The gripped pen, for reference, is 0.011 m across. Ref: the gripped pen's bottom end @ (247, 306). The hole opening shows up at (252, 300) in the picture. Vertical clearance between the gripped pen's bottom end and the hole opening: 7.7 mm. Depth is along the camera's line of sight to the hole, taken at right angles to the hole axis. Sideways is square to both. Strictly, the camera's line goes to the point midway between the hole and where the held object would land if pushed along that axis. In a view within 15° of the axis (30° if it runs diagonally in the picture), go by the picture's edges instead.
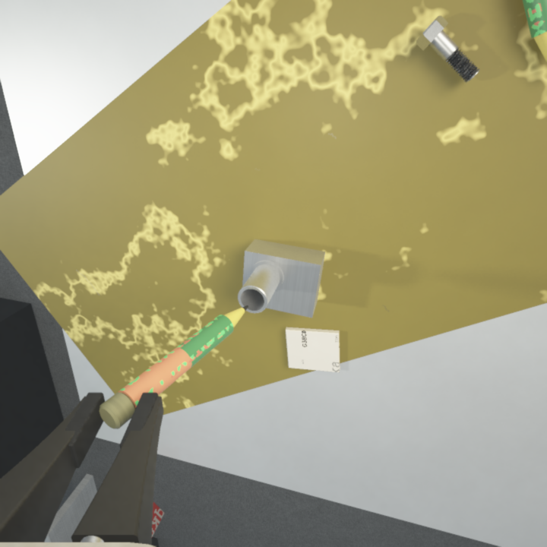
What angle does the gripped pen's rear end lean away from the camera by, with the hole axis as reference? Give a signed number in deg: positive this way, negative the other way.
10
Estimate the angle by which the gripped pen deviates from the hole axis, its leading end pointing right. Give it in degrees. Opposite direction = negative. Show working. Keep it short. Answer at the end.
Leading end at (247, 306)
50 mm back along its center line: (183, 357)
If it were straight, that would be at (211, 363)
The difference has a component of 28.1 px left
At about 2.31 px/mm, that's 28.1 / 2.31 = 12.2 mm
Its rear end leans asin(12.2 / 50) = 14° that way, so its leading end points right
So: 14
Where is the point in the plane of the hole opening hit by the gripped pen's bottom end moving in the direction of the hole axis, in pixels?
(251, 299)
